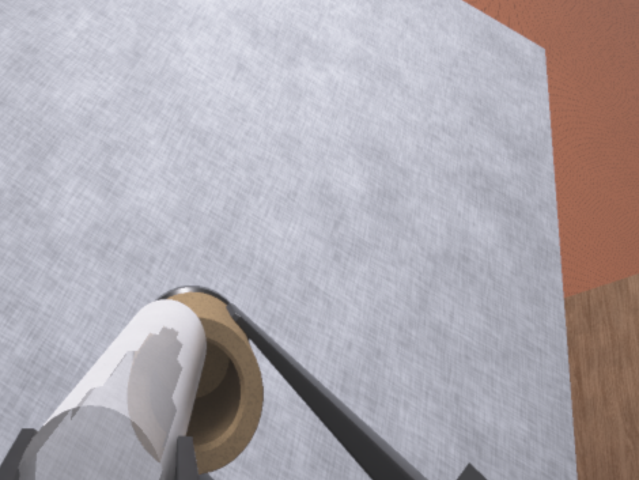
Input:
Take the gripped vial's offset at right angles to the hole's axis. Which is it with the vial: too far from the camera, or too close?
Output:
Too close to the camera, 16 mm.
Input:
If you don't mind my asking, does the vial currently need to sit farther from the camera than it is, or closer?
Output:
farther
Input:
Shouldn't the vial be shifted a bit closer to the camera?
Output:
No
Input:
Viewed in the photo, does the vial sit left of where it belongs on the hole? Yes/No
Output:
Yes
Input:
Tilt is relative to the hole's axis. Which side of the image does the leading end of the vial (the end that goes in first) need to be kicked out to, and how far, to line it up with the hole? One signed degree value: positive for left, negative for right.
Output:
7°
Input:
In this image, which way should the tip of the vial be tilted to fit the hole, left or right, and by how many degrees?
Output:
Left, 7 degrees
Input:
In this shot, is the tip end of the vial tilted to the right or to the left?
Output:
It's tilted to the right.
